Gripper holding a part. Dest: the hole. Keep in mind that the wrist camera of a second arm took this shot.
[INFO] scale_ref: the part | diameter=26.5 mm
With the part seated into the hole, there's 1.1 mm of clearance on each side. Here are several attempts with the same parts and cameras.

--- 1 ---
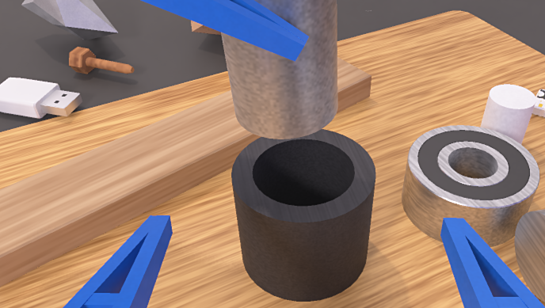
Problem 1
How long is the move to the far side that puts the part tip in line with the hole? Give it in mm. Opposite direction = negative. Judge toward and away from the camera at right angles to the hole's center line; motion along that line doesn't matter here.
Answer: -3
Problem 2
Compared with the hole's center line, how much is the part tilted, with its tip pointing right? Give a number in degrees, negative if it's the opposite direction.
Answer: 3
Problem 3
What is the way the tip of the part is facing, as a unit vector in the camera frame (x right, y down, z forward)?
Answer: [0.05, 0.71, 0.70]

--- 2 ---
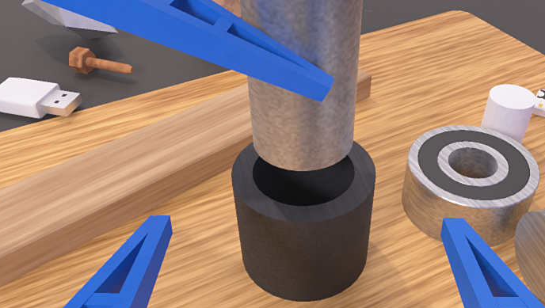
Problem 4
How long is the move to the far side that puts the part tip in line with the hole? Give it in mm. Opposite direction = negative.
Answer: 0
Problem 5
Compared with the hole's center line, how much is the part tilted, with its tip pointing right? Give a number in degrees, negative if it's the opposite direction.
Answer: 0
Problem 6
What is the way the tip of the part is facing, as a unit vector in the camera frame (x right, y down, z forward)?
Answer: [0.01, 0.73, 0.68]
